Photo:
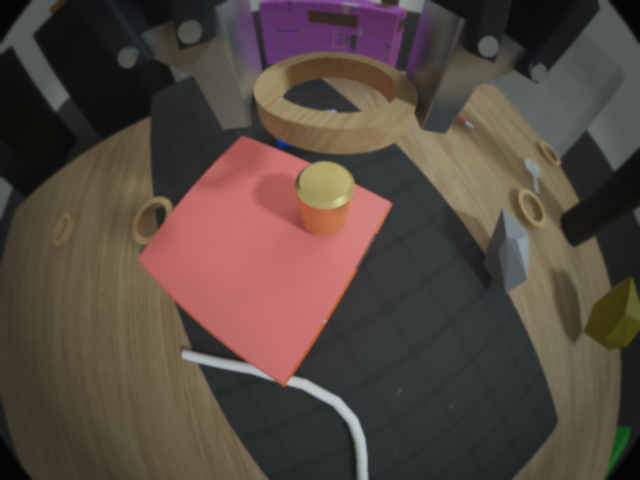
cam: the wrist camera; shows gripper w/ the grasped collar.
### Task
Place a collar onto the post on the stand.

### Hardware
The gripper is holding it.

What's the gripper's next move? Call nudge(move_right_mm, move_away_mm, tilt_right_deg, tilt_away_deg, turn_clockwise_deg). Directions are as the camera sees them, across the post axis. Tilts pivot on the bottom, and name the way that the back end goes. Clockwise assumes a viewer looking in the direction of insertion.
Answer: nudge(-2.3, -0.4, 0, 0, 0)
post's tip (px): [324, 180]
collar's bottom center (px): [335, 102]
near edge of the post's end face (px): [323, 201]
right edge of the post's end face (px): [350, 182]
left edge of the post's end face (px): [299, 179]
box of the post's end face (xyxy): [299, 162, 349, 201]
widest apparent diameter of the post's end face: 50 px
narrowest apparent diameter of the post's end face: 39 px
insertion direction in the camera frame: [0.00, 0.39, 0.92]
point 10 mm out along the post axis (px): [325, 163]
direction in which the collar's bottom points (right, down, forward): [0.00, 0.39, 0.92]
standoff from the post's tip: 36.3 mm
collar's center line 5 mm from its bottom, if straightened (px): [336, 87]
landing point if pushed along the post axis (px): [330, 180]
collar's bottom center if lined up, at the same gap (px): [327, 102]
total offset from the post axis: 2.3 mm
